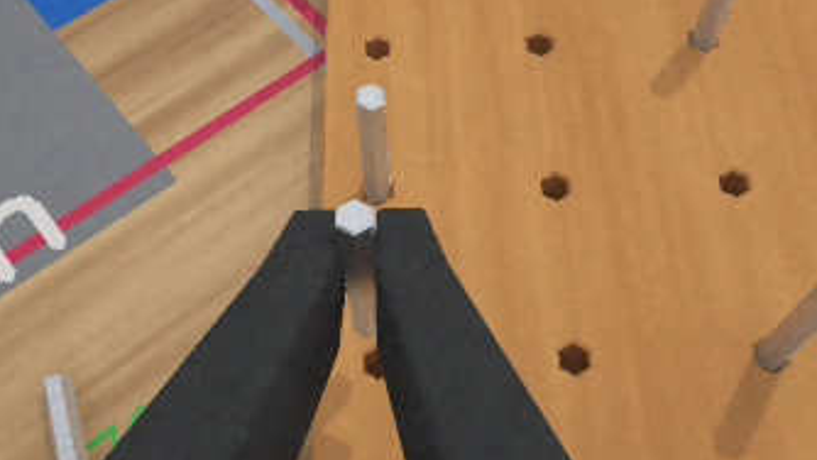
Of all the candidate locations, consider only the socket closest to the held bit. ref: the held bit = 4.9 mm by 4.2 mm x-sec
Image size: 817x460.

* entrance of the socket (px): [378, 361]
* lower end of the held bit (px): [368, 324]
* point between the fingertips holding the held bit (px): [360, 254]
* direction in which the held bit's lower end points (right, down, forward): [0.03, 0.45, 0.89]
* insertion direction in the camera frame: [0.03, 0.45, 0.89]
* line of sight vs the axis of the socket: 20°
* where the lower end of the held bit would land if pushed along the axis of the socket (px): [372, 352]
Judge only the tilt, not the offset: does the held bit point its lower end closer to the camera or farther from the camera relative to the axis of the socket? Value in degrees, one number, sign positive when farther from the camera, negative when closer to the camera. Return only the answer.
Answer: 0
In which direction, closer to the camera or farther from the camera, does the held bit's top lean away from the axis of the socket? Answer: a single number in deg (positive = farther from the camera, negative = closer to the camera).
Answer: 0
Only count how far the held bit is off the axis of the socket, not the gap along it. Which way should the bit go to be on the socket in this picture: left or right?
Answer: right
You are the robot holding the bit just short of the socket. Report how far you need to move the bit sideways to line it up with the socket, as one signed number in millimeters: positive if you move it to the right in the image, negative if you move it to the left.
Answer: +0.8 mm
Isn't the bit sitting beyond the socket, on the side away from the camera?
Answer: Yes
